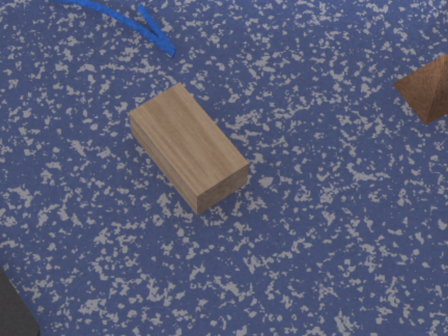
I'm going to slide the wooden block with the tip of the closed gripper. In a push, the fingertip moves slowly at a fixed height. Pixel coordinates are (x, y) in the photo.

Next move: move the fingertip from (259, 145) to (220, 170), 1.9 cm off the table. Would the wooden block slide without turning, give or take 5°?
No.
